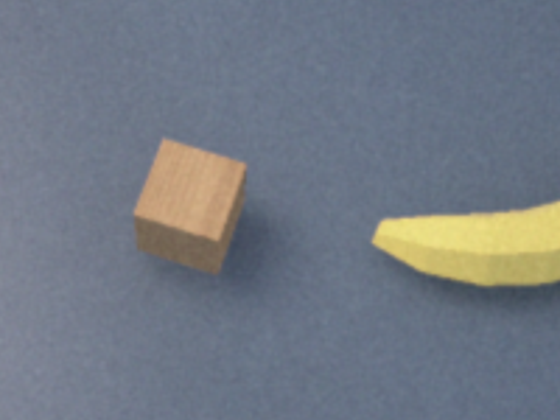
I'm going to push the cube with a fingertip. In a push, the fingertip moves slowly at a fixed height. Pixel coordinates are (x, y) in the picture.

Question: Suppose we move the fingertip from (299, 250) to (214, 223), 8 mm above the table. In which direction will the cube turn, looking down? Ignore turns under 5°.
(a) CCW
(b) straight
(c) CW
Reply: b
